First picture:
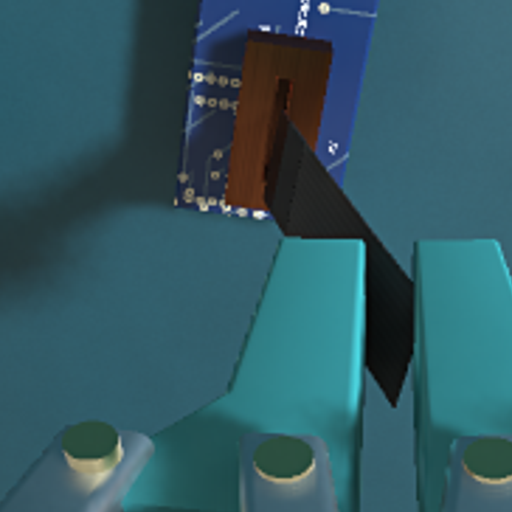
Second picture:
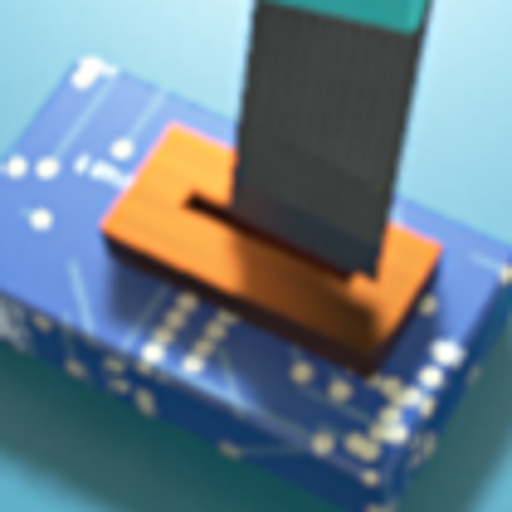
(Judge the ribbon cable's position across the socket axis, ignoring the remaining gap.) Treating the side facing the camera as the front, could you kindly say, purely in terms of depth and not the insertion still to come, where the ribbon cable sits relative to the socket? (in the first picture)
Behind it
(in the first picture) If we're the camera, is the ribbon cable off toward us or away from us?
away from us
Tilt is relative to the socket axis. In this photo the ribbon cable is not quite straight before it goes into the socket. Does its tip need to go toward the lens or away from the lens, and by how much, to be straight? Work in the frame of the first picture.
Away from the lens, 3°
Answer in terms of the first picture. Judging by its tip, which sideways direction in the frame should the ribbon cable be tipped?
Right
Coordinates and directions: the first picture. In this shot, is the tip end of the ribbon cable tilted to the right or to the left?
It's tilted to the left.
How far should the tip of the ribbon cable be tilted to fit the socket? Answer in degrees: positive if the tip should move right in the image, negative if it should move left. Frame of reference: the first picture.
+18°
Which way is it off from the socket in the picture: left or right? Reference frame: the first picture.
Left
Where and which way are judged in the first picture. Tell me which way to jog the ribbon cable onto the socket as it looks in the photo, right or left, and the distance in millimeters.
Right, 1 millimeter
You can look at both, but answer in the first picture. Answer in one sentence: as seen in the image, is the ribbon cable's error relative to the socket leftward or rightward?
Its error is leftward.
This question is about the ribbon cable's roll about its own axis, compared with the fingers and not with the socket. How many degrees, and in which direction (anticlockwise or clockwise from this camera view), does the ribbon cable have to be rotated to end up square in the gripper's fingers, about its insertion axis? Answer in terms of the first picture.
14°, anticlockwise
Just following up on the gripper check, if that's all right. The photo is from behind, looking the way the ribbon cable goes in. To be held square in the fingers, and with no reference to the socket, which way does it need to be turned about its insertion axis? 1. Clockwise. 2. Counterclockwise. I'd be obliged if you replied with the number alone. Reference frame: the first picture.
2
